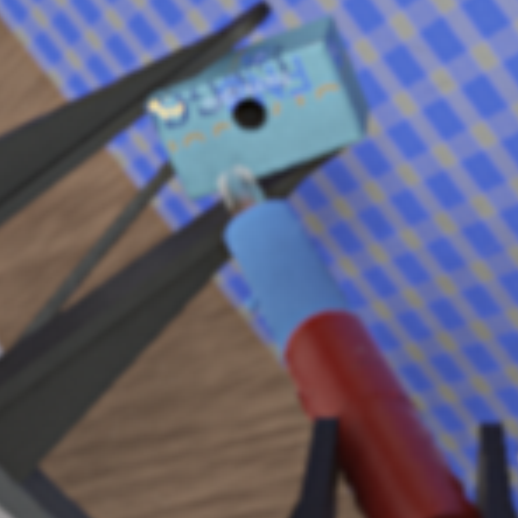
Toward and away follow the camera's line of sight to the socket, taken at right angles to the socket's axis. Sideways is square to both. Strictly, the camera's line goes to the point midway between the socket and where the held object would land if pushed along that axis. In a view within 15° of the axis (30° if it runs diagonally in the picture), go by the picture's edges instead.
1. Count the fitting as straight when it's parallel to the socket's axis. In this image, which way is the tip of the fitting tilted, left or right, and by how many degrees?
Left, 20 degrees
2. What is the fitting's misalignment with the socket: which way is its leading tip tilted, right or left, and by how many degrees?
Left, 20 degrees
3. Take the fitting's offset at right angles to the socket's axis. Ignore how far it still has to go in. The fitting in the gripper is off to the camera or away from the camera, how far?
Away from the camera, 5 mm.
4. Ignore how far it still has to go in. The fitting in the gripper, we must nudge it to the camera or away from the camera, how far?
To the camera, 5 mm.
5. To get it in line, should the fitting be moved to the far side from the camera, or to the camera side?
To the camera side, 5 mm.
